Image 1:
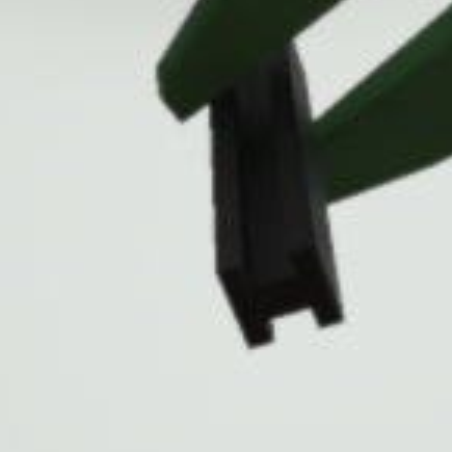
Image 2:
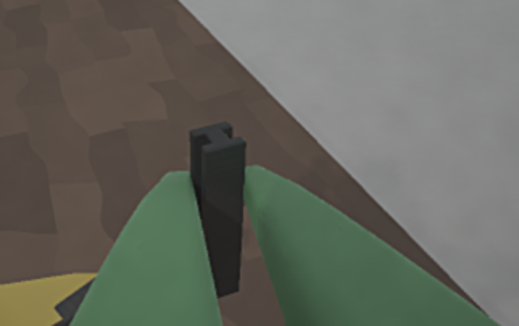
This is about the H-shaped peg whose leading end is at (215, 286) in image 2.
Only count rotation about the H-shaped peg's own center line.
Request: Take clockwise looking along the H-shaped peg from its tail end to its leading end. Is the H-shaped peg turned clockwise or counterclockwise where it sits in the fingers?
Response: Counterclockwise
